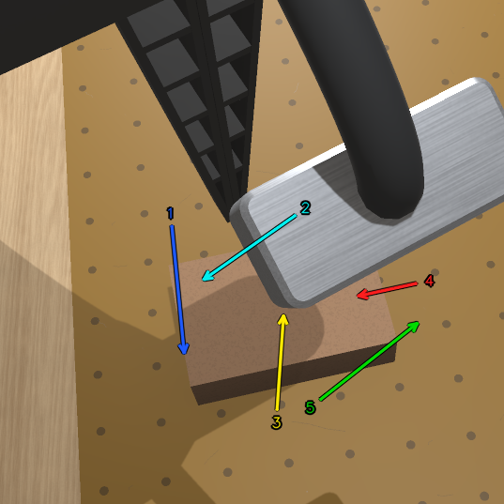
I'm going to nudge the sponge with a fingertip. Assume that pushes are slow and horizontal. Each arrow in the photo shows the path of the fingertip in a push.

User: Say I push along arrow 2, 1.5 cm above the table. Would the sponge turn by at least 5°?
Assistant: Yes
